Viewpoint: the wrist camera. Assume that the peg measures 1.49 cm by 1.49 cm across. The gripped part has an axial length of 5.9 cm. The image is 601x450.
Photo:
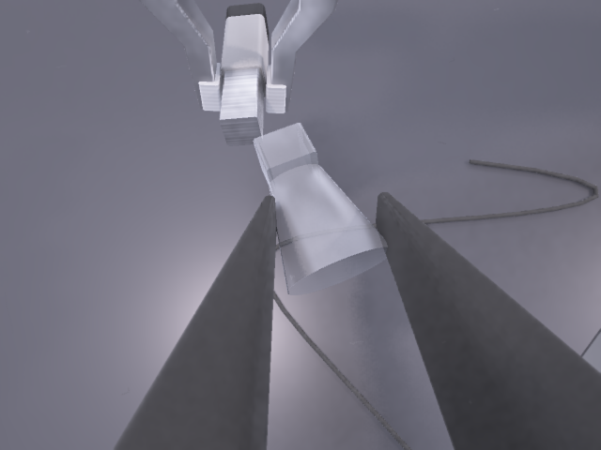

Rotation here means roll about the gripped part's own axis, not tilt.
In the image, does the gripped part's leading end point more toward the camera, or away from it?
away
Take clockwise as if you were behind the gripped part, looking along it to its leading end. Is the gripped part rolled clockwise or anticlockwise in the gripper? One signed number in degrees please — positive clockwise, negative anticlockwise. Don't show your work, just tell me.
-6
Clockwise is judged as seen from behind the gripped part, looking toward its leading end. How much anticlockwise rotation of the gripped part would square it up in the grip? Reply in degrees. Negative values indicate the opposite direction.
-6
